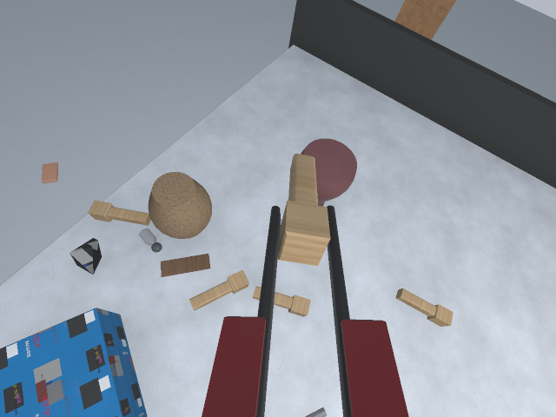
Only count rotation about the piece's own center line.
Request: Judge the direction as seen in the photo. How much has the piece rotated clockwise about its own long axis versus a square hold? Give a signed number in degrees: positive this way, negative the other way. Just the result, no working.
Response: 13.6

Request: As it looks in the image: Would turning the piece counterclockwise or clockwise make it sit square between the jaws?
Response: counterclockwise

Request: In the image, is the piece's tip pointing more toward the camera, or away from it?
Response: away

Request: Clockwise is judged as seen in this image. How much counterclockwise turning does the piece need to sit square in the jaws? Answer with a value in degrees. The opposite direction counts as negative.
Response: 13.6
